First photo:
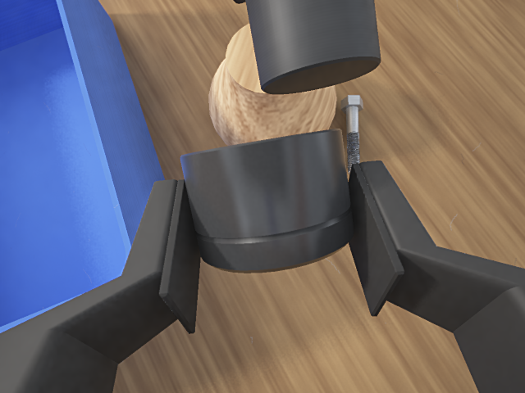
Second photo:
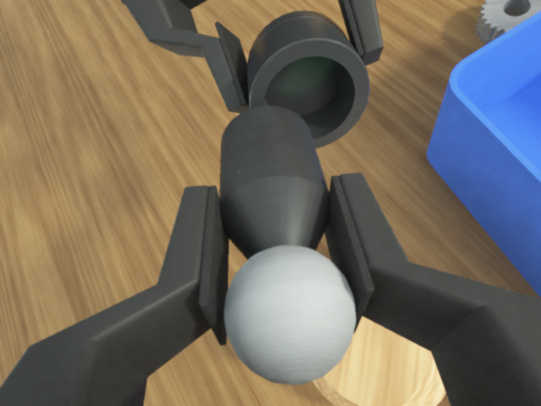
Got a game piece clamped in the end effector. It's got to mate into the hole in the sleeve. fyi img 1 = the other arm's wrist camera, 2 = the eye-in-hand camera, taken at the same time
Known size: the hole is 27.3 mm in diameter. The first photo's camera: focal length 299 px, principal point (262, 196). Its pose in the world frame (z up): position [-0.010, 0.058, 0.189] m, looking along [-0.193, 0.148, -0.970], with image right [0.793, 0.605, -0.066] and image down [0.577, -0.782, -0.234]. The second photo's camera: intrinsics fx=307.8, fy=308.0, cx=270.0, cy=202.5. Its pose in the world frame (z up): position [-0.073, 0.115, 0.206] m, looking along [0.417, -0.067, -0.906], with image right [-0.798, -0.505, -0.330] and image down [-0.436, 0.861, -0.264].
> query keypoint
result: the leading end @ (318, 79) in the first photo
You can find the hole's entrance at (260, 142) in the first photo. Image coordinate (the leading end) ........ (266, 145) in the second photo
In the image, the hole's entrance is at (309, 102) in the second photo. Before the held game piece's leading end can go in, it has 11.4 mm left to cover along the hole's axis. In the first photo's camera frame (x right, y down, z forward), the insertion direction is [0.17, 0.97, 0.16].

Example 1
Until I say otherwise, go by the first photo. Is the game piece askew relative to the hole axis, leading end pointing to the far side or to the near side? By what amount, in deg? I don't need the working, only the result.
0°
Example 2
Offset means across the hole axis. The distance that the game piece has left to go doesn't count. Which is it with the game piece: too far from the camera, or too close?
Too far from the camera, 2.1 mm.
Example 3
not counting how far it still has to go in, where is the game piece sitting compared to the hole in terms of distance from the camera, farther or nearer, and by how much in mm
farther, 2.1 mm
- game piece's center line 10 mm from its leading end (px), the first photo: (311, 32)
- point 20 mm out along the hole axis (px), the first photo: (244, 50)
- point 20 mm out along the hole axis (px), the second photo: (322, 143)
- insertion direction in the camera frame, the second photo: [-0.08, -0.73, 0.67]
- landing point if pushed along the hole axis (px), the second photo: (264, 123)
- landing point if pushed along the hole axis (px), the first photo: (325, 131)
